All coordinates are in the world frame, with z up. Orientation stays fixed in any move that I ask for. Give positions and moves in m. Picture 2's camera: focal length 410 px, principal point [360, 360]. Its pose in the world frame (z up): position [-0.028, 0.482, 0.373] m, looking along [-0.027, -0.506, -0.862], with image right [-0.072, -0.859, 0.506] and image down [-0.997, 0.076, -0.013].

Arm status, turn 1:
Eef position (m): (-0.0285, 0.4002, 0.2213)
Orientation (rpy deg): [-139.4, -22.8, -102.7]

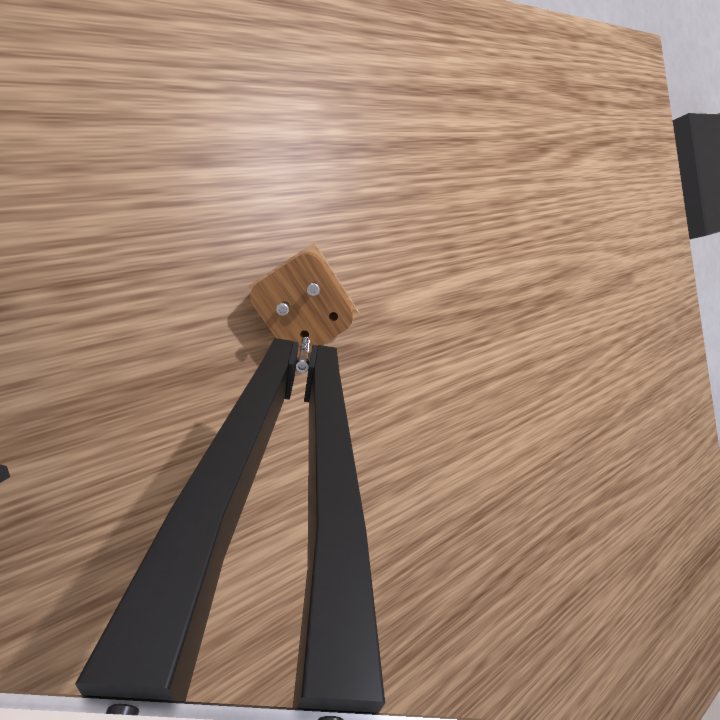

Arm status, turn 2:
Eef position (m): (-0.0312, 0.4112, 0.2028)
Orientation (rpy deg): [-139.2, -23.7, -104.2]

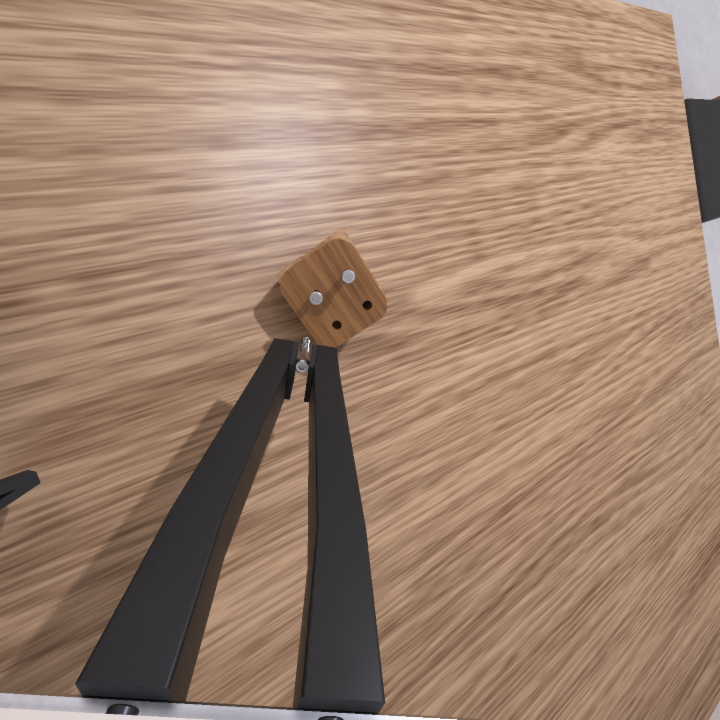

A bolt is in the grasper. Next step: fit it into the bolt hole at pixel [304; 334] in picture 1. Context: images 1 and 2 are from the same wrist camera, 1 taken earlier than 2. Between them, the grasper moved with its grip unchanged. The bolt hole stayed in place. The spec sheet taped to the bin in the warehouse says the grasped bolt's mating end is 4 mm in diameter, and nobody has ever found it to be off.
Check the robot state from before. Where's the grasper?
(-0.0312, 0.4112, 0.2028)
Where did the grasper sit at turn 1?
(-0.0285, 0.4002, 0.2213)
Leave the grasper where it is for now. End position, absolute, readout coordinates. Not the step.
(-0.0312, 0.4112, 0.2028)
